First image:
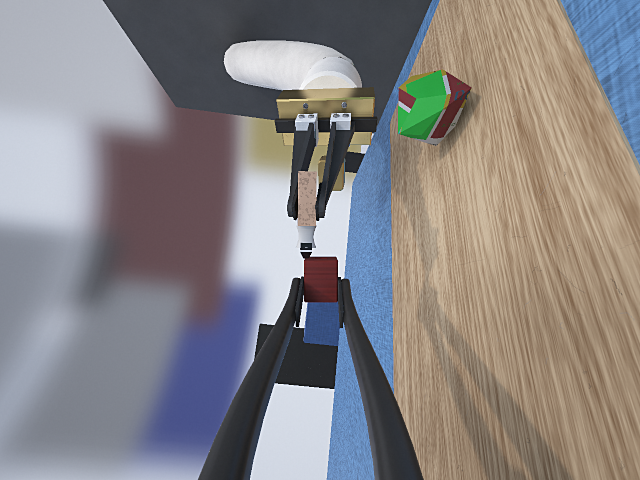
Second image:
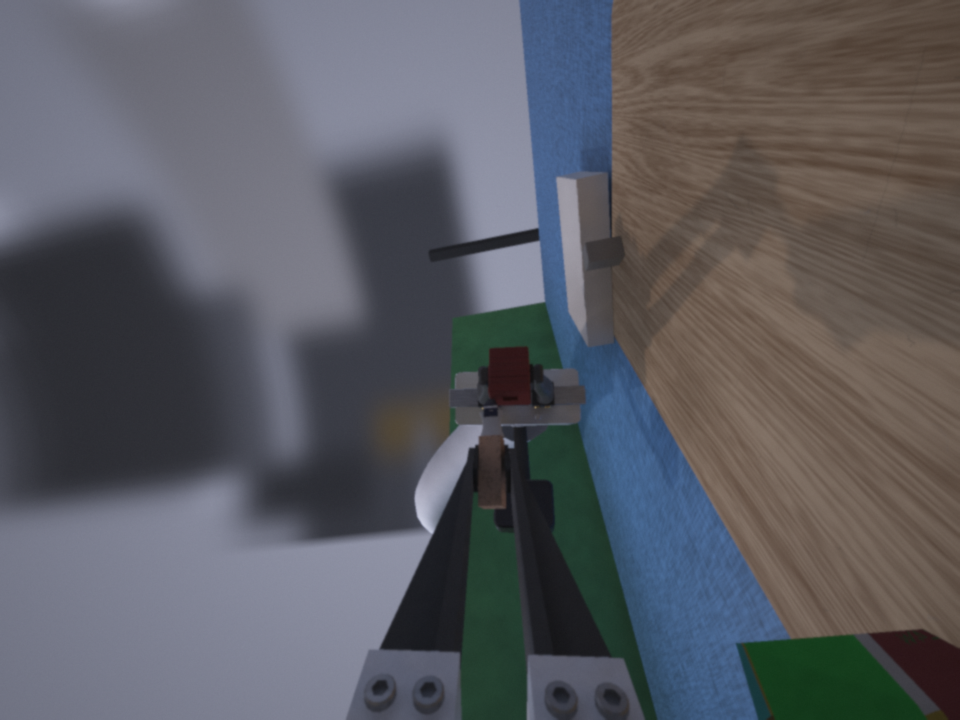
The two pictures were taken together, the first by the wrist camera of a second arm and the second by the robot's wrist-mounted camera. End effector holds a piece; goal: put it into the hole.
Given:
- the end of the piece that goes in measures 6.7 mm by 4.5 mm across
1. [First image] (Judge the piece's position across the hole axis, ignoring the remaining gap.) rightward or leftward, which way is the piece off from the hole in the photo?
leftward
